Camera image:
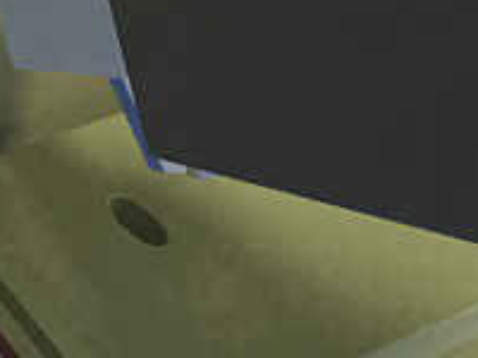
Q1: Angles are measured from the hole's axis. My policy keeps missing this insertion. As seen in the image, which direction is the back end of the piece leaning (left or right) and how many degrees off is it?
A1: Left, 28 degrees
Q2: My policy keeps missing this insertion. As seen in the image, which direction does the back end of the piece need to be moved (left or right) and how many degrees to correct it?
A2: Right, 28 degrees
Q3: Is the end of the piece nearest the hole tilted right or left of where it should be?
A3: right
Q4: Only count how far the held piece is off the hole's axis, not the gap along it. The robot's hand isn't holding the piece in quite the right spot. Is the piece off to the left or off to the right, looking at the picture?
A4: It's off to the right.
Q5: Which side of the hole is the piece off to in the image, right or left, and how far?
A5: Right, 4 mm
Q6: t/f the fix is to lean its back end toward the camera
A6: true
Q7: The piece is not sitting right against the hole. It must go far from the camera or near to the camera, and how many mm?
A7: Far from the camera, by 2 mm.
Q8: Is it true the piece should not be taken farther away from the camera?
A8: No
